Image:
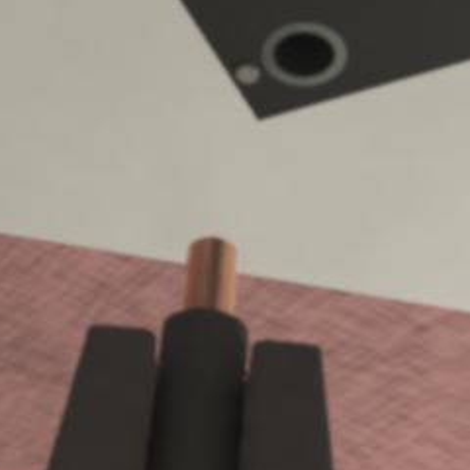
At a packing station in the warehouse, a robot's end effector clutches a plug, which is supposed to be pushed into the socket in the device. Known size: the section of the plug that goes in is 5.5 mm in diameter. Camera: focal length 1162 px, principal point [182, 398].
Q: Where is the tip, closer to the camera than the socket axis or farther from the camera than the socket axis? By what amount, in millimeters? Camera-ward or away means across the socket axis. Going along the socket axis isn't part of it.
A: 24 mm farther
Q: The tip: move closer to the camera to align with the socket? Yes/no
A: yes
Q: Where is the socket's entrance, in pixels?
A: [303, 54]
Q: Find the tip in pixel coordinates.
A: [213, 246]
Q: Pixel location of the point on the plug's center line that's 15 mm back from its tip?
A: [202, 364]
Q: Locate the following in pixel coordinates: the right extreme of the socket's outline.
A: [335, 56]
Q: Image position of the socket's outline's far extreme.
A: [301, 77]
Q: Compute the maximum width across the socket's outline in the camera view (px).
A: 63
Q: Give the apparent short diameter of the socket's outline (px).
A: 47
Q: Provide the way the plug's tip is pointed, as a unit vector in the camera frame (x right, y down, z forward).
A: [0.09, -0.88, 0.48]
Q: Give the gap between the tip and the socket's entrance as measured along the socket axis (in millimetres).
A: 5
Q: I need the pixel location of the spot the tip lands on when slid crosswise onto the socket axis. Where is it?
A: [301, 95]
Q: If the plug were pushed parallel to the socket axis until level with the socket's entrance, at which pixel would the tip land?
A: [216, 209]
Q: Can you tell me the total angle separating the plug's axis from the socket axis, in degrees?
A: 0
